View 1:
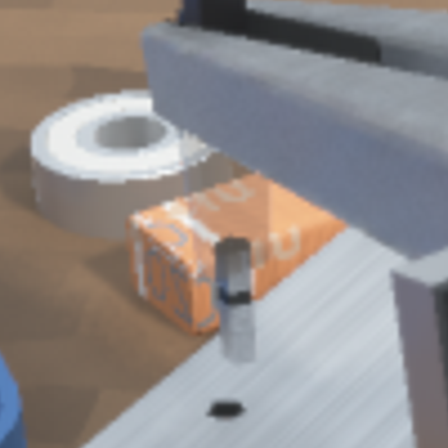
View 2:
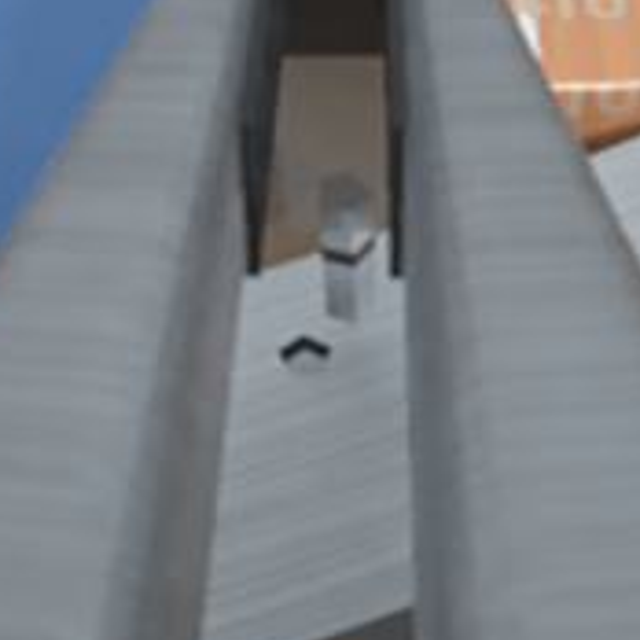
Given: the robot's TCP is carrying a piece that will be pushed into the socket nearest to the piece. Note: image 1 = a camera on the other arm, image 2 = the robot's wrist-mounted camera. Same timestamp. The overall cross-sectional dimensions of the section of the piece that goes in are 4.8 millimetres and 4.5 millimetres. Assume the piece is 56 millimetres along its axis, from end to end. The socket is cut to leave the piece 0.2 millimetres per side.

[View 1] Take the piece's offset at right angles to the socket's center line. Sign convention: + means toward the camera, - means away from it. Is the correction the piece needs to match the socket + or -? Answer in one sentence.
The correction is +.
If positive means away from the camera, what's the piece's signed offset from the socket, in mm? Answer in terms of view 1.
+4.1 mm
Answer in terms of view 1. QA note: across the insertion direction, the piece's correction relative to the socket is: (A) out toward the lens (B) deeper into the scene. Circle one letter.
A
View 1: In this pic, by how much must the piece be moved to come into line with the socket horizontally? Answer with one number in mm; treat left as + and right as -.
+2.5 mm
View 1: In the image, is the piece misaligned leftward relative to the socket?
No
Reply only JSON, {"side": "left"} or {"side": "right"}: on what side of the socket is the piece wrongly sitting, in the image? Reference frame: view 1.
{"side": "right"}
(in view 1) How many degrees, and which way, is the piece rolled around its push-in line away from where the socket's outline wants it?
23° clockwise.
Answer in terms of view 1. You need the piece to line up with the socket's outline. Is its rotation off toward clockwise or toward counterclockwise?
It's off toward clockwise.
